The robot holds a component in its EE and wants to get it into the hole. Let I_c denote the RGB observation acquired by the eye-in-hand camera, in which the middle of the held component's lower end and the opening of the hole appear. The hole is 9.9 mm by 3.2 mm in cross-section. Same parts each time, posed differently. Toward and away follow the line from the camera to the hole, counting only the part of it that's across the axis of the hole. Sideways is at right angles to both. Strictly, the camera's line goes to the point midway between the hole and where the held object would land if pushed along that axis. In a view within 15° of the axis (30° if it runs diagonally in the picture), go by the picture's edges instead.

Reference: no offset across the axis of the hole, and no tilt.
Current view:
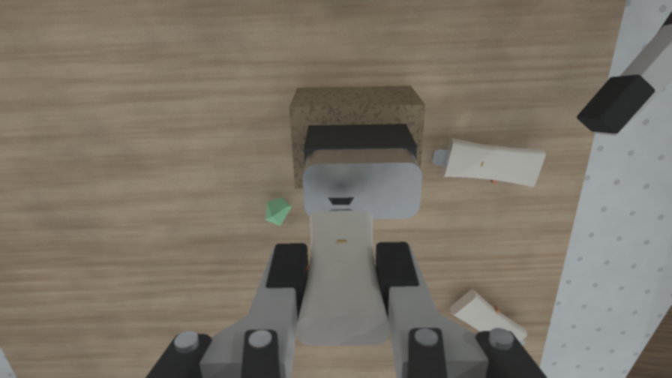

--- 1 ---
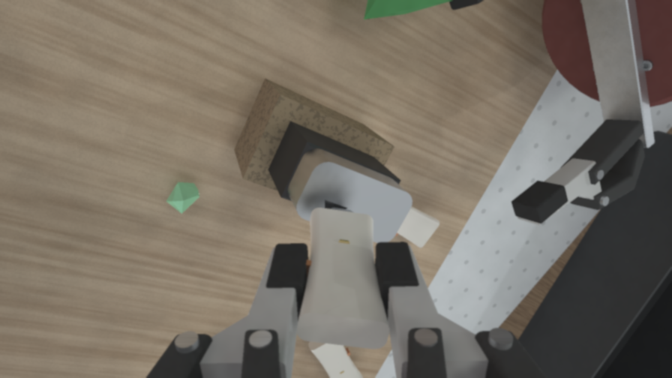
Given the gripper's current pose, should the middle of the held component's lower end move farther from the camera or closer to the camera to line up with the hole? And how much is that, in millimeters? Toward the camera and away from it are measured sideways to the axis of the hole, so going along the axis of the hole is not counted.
1.5 mm closer
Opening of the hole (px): (334, 207)
